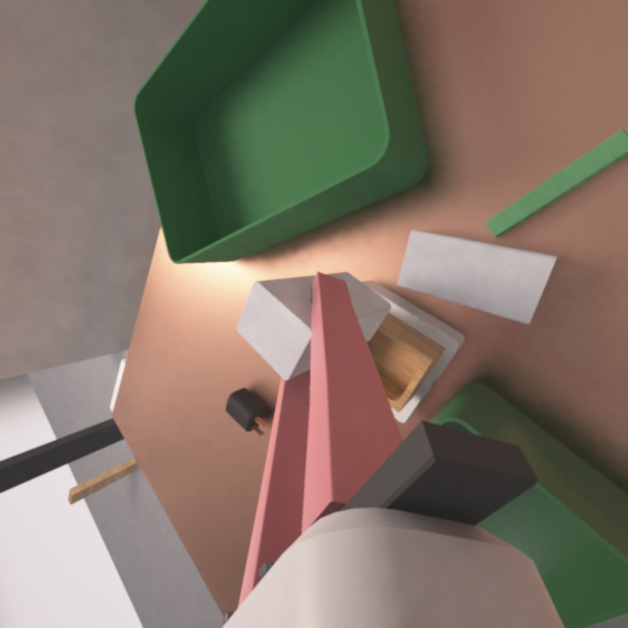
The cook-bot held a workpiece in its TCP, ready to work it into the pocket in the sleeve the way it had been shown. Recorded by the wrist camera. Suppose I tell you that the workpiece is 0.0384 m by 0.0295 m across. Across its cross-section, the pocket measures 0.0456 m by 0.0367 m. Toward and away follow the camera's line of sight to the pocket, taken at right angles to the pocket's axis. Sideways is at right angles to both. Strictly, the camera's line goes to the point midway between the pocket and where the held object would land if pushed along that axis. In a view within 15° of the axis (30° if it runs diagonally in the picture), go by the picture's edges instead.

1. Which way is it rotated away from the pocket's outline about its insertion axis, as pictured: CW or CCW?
CW

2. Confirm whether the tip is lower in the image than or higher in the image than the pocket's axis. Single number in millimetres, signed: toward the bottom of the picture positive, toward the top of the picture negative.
-39.2
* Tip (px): (357, 306)
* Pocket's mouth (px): (379, 362)
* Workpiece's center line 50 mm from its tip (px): (310, 319)
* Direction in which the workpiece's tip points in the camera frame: [0.59, -0.16, 0.79]
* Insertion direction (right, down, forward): [0.59, -0.16, 0.79]
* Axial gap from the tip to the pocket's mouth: 9.2 mm
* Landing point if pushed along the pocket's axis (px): (363, 304)
